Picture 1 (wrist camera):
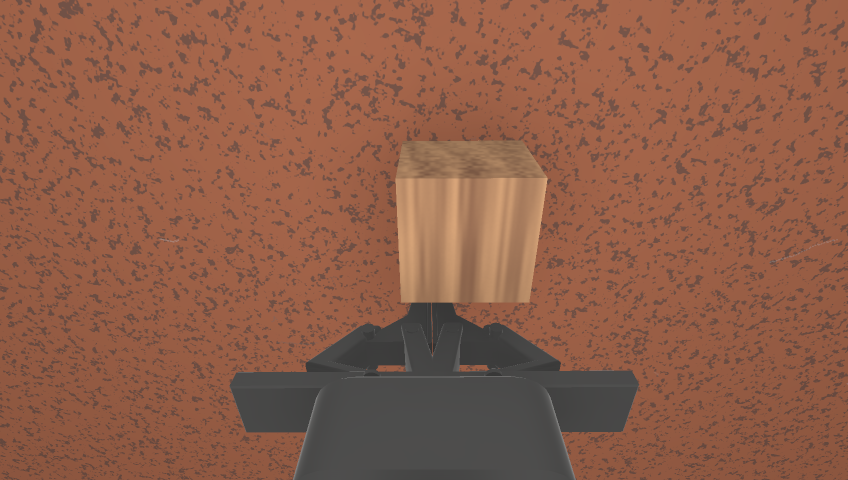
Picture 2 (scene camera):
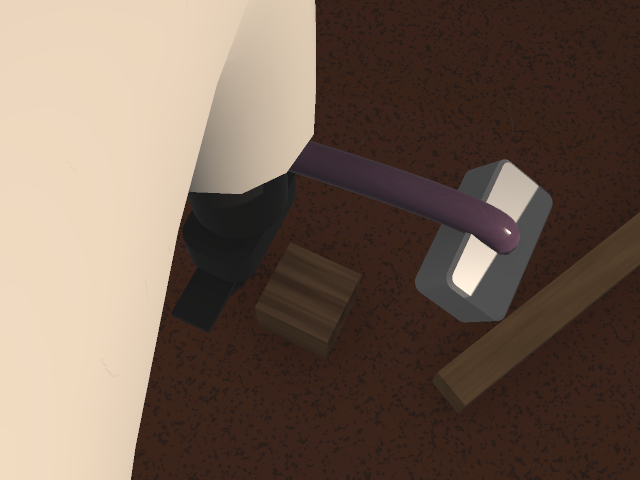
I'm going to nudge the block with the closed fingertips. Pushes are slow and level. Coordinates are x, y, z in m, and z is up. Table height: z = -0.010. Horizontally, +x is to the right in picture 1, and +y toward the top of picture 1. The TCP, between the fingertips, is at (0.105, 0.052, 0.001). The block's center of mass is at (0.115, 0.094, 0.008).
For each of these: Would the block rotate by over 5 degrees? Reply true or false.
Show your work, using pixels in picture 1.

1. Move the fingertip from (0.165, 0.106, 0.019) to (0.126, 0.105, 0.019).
Center of mass: (463, 218)
Path: (636, 200) to (504, 201)
Looking along the push, its line passes 0.011 m right of the center of mass.
Pushing on the right turns it counterclockwise.
Answer: true
